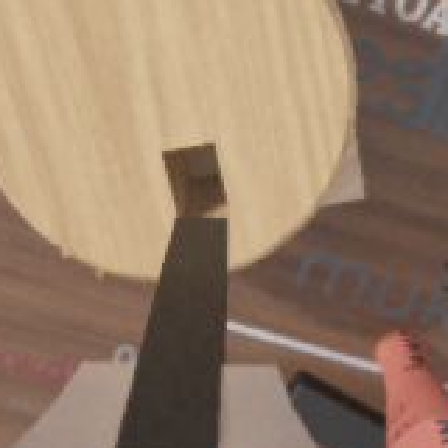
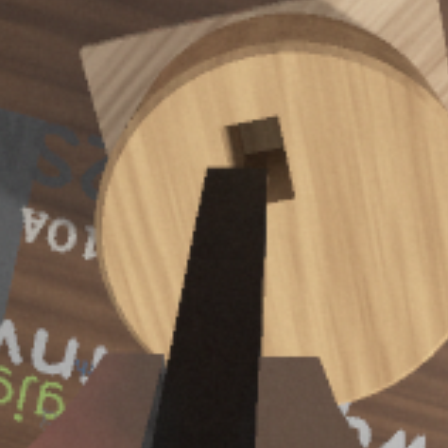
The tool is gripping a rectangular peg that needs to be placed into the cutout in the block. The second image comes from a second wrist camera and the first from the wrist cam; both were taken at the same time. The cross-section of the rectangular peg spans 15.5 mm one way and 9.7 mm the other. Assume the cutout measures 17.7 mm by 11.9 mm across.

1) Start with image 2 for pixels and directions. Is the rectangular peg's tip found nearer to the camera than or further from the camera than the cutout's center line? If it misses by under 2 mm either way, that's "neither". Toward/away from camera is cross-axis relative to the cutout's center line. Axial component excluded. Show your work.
Image 2: tip at (237, 210), cutout at (258, 163)
Image 1: tip at (201, 256), cutout at (196, 185)
Let g be the gap along the axis, d the offset away from image 2's camera, and s the offset to the right in image 2
s ≈ -2.9 mm
In image 2 it looks 7.9 mm out along the axis: 0.3 g + 0.95 d + 0.02 s = 7.9
In image 1 it looks 12.8 mm out along the axis: 0.3 g - 0.95 d + 0.07 s = 12.8
Solving: g = 34.9 mm, d = -2.7 mm
Final answer: nearer
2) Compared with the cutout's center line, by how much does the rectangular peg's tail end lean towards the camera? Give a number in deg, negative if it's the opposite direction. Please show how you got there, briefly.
If it were straight, the rectangular peg would be seen about 21° from end-on
It's seen about 24° from end-on
Its tail end leans 24 - 21 = 3° further from the camera, so its tip points nearer to the camera
Final answer: -3
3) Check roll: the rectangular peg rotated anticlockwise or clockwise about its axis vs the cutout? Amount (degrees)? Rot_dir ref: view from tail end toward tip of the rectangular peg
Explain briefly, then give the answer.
Across its tip, its midline runs from (211, 209) to (262, 210)
Matched to the cutout, that would run from (212, 214) to (261, 205)
So it's rolled about 13° clockwise
Final answer: 13° clockwise
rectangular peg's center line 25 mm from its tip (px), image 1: (195, 307)
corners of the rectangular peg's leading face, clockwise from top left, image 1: (179, 219), (224, 220), (223, 292), (179, 291)
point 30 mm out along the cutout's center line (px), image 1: (189, 231)
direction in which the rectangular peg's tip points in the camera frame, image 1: [0.00, -0.36, 0.93]
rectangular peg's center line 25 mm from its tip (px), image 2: (229, 282)
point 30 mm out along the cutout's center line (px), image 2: (253, 216)
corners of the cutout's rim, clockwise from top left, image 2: (219, 127), (278, 115), (295, 198), (238, 209)
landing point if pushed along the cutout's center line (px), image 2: (244, 148)
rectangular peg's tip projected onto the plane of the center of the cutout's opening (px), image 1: (208, 198)
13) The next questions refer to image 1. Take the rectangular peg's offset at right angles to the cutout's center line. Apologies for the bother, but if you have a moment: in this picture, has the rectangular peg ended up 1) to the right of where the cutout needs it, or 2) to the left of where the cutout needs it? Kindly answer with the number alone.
1
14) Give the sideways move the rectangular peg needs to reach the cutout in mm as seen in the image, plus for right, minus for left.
-3.0 mm
